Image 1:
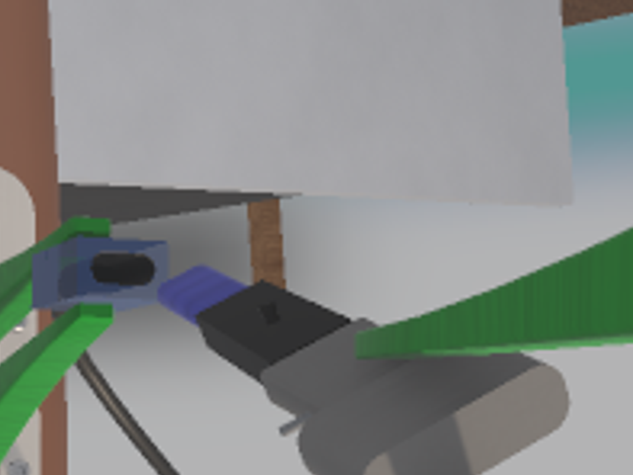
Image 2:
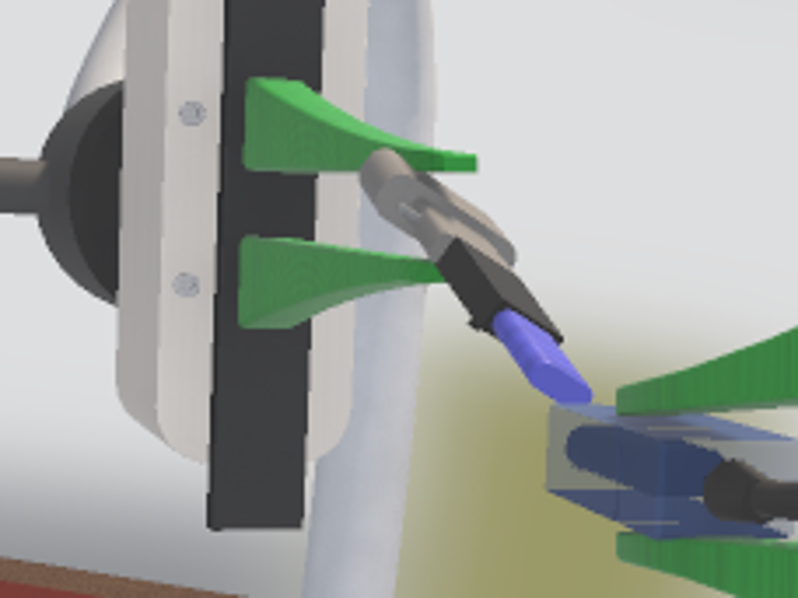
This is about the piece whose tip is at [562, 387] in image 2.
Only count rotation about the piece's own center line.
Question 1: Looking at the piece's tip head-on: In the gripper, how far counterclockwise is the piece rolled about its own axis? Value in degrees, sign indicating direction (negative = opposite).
-29.9
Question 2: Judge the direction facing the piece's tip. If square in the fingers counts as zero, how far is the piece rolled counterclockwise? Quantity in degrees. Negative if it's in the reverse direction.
-29.9
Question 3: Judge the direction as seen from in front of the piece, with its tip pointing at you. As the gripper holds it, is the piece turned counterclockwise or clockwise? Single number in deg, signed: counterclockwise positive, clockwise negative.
-29.9
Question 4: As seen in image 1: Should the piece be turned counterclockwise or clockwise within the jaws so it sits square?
Clockwise
